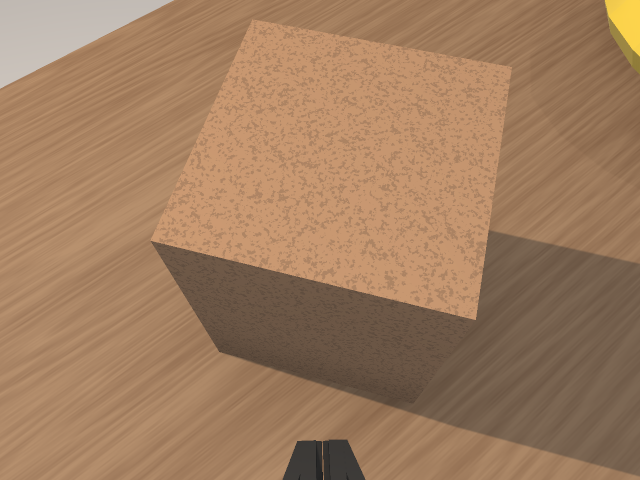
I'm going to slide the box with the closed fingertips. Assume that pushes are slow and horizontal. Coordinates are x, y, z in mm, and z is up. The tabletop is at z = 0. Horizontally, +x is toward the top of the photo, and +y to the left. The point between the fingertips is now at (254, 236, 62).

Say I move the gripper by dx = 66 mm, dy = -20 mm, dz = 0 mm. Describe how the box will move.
It slides, and turns counterclockwise by about 30° (seen from above).
